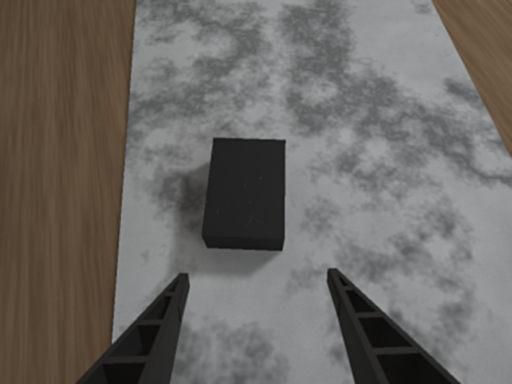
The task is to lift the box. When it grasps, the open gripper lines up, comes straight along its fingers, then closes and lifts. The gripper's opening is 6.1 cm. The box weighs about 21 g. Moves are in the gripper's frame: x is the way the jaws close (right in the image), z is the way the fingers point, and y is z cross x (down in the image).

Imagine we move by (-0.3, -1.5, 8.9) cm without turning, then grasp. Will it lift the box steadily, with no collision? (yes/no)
yes

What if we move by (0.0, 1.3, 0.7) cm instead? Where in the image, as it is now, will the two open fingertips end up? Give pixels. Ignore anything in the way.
(194, 293) and (322, 289)

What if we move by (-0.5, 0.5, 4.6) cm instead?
(194, 237) and (301, 233)
